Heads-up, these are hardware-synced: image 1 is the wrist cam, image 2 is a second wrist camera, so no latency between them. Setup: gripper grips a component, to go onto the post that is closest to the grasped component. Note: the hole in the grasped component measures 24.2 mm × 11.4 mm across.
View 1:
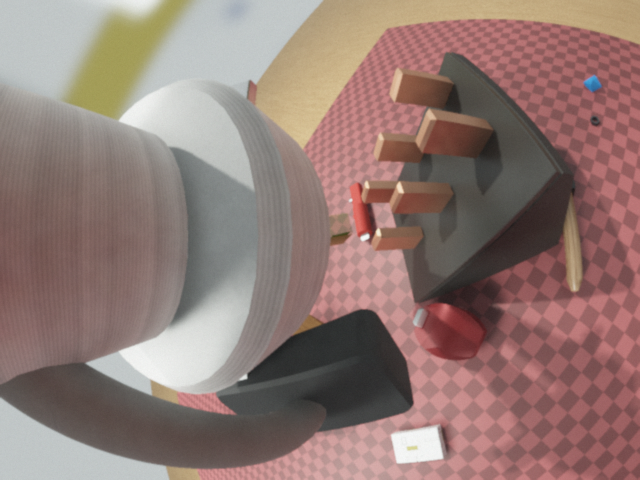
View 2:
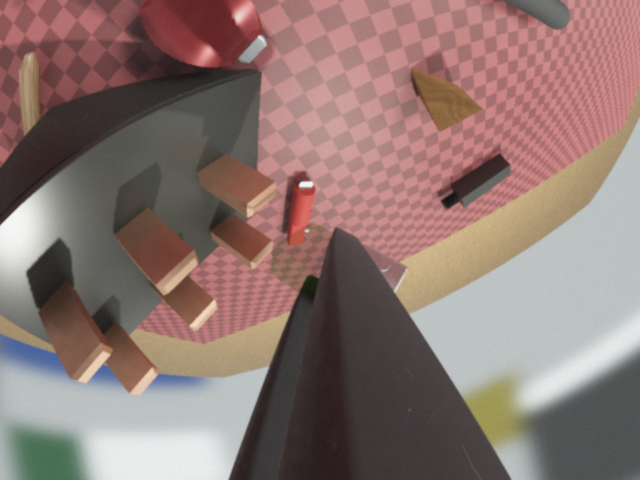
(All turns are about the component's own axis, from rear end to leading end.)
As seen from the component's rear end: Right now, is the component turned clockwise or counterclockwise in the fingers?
Counterclockwise
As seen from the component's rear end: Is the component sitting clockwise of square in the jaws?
No
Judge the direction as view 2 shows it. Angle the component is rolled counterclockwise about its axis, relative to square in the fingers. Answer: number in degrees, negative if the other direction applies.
17
